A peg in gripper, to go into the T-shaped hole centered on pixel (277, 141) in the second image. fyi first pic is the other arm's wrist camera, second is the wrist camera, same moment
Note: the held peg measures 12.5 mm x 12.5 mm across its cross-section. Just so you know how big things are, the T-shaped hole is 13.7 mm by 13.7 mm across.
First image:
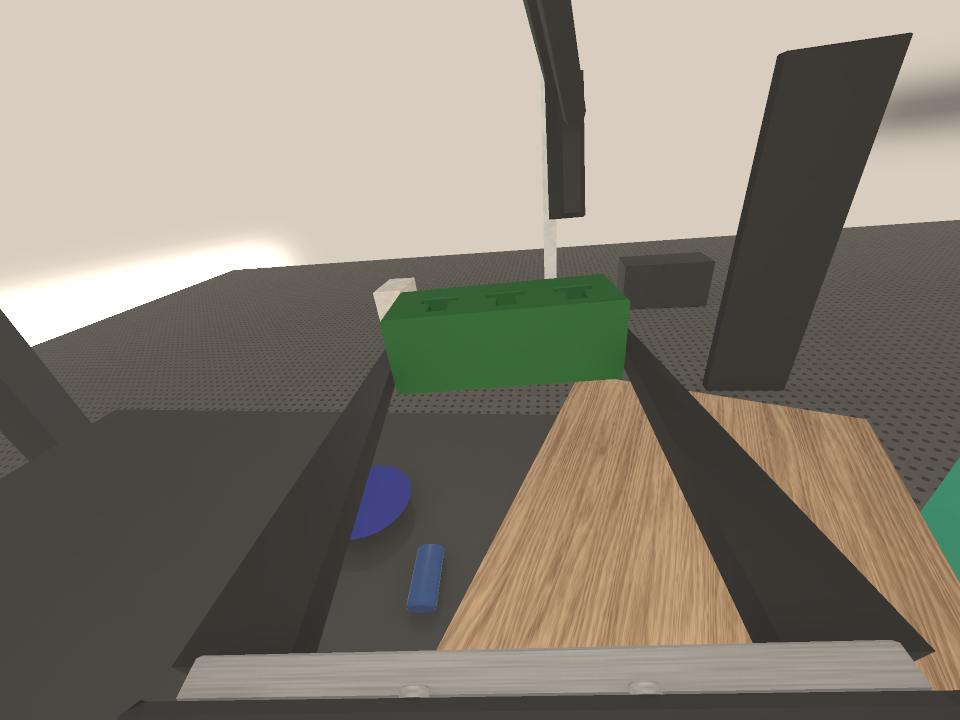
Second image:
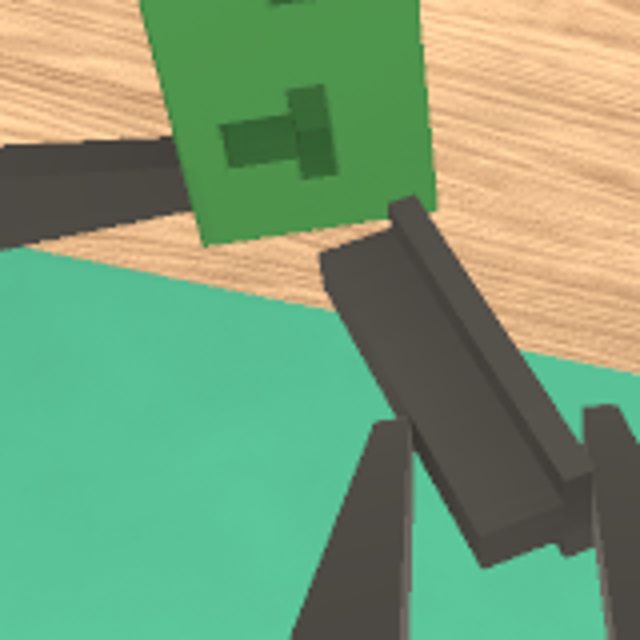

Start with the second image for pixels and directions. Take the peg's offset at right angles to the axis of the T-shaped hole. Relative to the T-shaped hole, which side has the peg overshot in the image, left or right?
Right
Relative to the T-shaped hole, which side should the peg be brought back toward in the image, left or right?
Left
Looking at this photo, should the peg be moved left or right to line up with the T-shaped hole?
It should be moved left.
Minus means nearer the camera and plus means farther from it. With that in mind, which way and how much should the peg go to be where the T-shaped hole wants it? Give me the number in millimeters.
+1.1 mm
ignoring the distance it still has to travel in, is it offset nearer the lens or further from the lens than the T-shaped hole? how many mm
nearer the lens, 1.1 mm
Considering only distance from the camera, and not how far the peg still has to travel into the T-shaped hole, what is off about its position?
It is too close to the camera
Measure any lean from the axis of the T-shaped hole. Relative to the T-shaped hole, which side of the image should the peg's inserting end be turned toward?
Right
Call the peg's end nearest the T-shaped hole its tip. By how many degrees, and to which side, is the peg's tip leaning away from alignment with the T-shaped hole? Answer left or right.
16 degrees, left
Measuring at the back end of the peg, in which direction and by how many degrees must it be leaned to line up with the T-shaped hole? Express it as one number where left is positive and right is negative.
+16°
